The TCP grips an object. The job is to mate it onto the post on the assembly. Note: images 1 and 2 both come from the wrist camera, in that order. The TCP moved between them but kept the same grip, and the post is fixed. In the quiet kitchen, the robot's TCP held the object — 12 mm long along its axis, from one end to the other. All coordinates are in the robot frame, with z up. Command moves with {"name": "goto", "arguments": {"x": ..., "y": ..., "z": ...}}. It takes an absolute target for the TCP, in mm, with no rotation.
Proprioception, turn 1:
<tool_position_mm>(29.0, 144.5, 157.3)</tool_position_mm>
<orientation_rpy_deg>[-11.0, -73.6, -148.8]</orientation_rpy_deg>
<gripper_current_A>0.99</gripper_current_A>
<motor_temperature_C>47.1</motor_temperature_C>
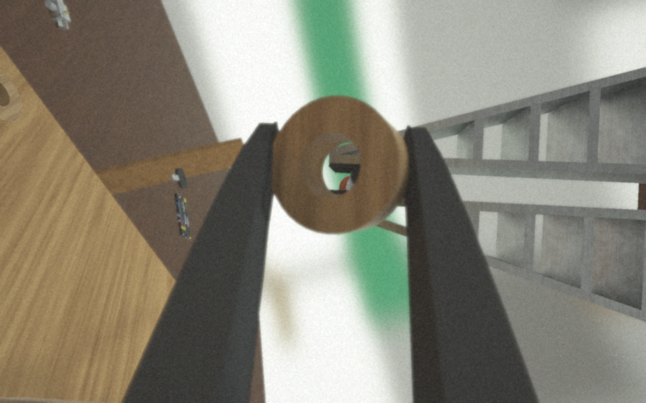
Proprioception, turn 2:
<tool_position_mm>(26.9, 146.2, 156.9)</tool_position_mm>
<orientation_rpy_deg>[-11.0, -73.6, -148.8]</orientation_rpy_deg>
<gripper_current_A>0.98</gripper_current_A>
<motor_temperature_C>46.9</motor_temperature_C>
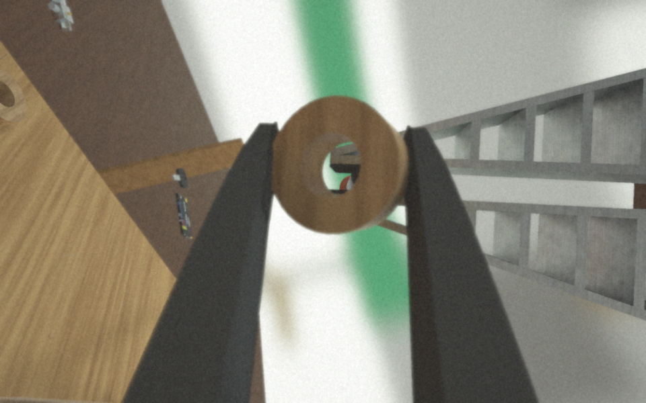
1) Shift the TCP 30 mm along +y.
{"name": "goto", "arguments": {"x": 26.9, "y": 176.2, "z": 156.9}}

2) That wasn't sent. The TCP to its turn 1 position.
{"name": "goto", "arguments": {"x": 29.0, "y": 144.5, "z": 157.3}}
